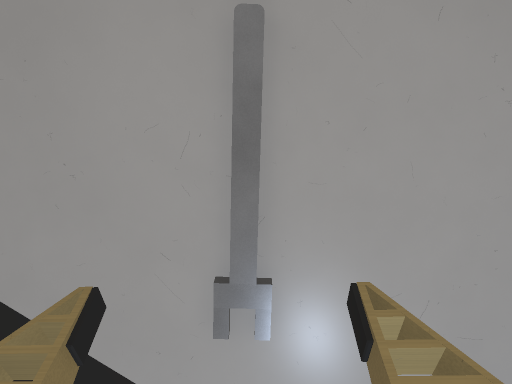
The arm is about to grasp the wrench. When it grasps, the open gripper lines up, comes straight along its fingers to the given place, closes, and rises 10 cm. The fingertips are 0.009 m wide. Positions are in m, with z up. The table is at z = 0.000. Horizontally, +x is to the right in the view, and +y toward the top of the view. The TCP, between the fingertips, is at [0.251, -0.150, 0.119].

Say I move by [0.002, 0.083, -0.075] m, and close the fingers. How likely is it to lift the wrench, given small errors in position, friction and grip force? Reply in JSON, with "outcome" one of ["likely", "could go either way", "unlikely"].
{"outcome": "unlikely"}

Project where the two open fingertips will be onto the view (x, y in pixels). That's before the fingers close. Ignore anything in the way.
[165, 45] and [319, 42]

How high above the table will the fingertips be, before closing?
0.044 m

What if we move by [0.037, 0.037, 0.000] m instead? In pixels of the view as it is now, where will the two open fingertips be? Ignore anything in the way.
[232, 166] and [496, 161]

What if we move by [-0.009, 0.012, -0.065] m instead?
[141, 204] and [293, 201]
